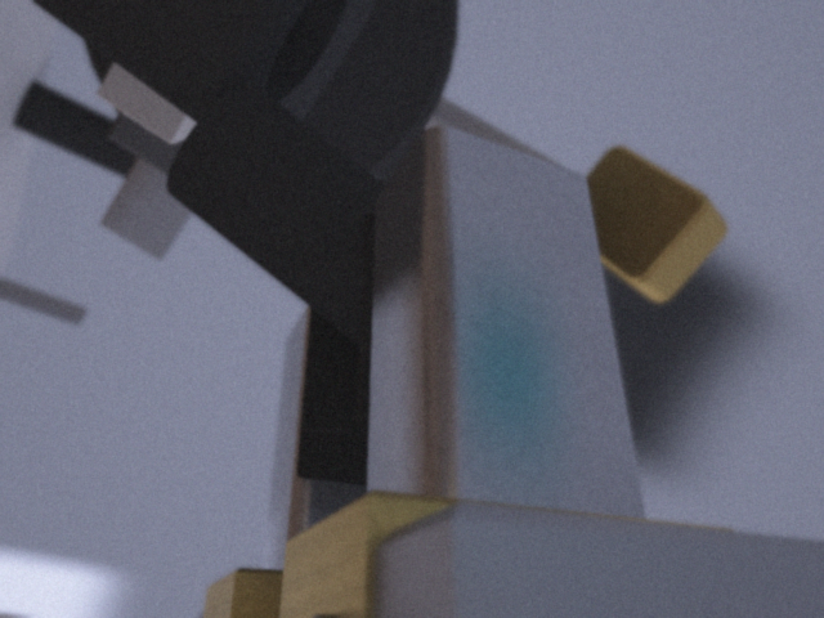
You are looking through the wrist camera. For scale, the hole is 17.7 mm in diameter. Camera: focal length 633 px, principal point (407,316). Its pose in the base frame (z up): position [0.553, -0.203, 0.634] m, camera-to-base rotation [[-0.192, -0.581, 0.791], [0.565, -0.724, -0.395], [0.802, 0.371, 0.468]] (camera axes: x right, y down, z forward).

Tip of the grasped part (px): (213,140)
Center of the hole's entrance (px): (307,43)
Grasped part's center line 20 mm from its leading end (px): (349,247)
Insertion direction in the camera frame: [-0.81, -0.59, -0.08]
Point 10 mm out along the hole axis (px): (369,90)
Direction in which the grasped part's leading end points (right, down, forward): [-0.79, -0.61, -0.10]
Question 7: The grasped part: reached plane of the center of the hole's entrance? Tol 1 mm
Yes
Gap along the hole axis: 0.4 mm
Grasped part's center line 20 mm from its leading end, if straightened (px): (352,243)
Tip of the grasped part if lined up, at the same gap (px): (310,45)
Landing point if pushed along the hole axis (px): (210,138)
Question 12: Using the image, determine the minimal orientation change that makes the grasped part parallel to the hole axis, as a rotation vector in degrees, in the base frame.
[-2, 0, -1]
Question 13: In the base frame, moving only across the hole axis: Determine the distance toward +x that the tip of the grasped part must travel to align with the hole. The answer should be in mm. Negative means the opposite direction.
13.5
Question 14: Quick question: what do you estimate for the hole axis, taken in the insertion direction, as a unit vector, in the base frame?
[0.44, 0.00, -0.90]
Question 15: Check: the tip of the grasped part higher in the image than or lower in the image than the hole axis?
Lower
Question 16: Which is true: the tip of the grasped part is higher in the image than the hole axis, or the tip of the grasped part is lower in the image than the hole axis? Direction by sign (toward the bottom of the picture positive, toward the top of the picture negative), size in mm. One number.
16.3
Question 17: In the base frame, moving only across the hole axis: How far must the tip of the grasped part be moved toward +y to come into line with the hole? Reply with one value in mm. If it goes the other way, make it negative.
12.9
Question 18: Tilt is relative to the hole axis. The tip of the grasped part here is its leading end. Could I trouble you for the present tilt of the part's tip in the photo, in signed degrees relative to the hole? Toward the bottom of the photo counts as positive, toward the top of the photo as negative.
-2°
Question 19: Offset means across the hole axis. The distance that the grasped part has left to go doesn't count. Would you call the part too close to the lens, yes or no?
Yes
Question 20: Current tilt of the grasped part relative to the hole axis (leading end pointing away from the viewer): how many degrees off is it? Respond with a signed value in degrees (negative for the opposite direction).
-1
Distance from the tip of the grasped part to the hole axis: 19.9 mm
